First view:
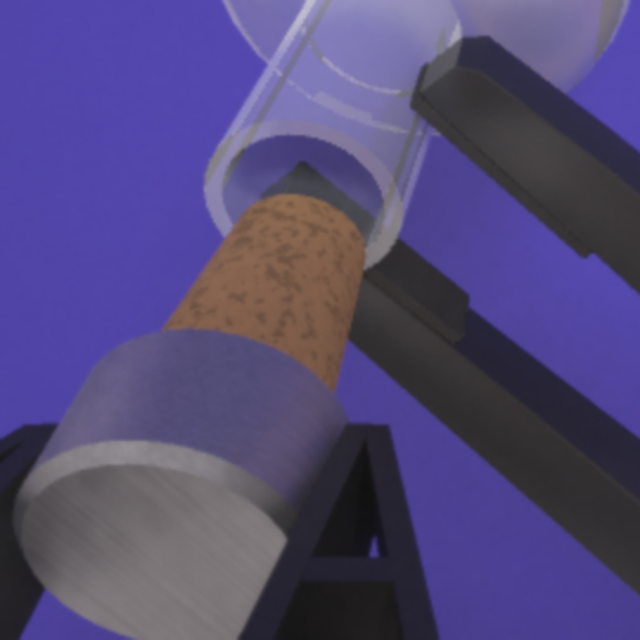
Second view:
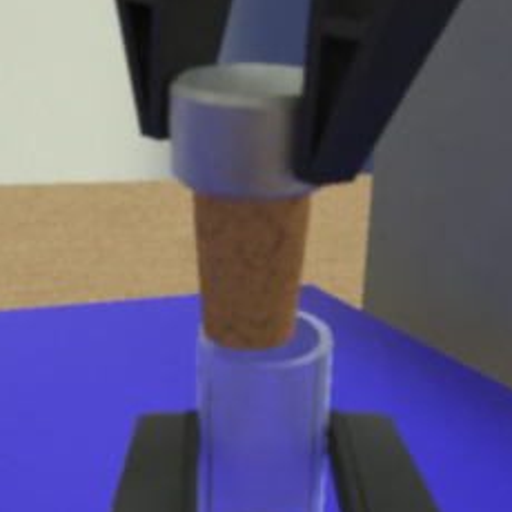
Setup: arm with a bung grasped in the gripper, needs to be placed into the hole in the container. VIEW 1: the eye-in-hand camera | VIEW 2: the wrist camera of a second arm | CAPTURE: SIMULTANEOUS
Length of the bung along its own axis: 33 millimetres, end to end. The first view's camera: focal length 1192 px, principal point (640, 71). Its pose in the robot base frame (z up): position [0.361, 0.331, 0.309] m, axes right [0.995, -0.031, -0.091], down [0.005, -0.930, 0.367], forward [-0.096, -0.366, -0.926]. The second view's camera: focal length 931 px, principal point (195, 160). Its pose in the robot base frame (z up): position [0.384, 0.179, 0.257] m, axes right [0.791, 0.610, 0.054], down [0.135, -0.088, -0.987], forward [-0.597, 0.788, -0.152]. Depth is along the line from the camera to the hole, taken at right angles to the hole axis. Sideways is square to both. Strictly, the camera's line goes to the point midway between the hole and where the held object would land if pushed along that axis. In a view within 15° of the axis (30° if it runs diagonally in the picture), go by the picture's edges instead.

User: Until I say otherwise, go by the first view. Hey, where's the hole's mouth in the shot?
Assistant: (303, 202)
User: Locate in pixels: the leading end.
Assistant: (300, 247)
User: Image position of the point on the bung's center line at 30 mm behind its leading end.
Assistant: (179, 520)
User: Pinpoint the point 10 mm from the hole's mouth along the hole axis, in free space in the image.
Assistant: (270, 274)
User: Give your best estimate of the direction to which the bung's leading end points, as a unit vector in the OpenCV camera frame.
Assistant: [0.03, -0.50, 0.87]
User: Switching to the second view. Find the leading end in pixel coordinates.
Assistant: (248, 328)
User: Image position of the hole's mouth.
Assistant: (264, 334)
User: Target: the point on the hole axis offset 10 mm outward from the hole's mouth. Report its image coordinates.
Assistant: (266, 265)
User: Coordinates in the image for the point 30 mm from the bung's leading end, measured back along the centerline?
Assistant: (254, 105)
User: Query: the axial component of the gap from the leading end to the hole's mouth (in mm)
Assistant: 2.1 mm
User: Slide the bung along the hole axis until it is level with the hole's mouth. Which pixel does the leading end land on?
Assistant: (247, 343)
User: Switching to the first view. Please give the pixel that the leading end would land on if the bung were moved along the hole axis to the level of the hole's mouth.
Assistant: (306, 233)
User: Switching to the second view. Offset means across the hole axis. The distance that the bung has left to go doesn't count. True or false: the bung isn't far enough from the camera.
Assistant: True
